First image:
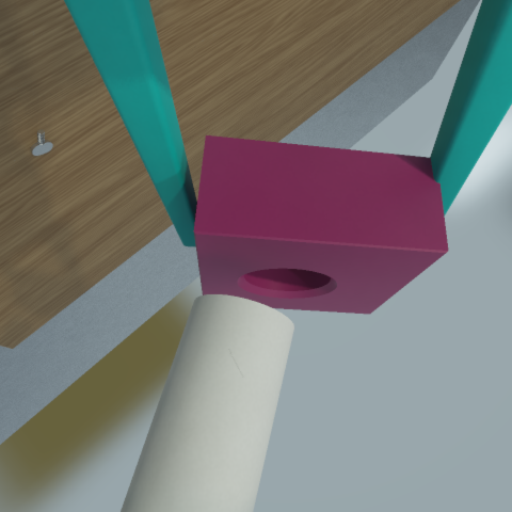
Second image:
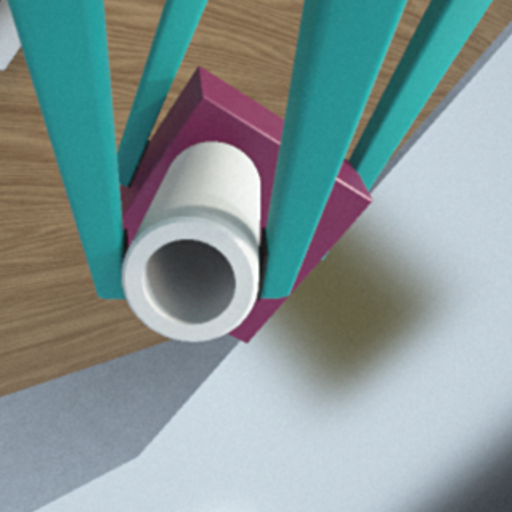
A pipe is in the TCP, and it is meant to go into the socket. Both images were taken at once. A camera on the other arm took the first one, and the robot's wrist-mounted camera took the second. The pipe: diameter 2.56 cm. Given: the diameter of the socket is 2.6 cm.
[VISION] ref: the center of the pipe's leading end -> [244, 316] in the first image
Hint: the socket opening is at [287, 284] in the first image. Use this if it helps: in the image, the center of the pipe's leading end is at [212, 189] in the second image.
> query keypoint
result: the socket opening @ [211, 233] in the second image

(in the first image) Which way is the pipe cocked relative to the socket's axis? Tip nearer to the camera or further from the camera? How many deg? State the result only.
further, 5.4°
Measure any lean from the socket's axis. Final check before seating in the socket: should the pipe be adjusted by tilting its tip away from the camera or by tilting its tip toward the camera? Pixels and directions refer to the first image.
It should be adjusted by tilting its tip 5.4° toward the camera.
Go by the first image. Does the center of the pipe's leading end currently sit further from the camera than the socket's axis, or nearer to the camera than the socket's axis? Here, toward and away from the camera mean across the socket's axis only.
nearer
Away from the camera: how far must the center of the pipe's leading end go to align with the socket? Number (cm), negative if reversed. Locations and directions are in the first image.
1.9
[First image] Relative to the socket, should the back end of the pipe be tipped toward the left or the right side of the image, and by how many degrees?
Toward the right side, 11.5 degrees
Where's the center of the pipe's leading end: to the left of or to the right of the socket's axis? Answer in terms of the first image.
left
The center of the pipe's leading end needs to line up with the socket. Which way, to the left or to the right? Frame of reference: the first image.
right
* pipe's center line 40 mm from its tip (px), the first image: [191, 500]
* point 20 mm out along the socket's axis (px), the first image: [285, 353]
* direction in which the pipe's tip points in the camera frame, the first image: [0.22, -0.84, 0.50]
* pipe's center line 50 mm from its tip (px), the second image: [194, 260]
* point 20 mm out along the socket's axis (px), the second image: [215, 269]
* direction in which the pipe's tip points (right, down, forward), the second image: [0.12, -0.39, 0.91]
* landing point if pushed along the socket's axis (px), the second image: [209, 166]
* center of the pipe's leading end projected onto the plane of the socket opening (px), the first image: [247, 261]
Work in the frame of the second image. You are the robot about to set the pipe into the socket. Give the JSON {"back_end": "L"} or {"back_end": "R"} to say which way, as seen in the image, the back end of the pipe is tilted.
{"back_end": "L"}
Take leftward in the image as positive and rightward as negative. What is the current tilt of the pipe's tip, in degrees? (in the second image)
-6.2°
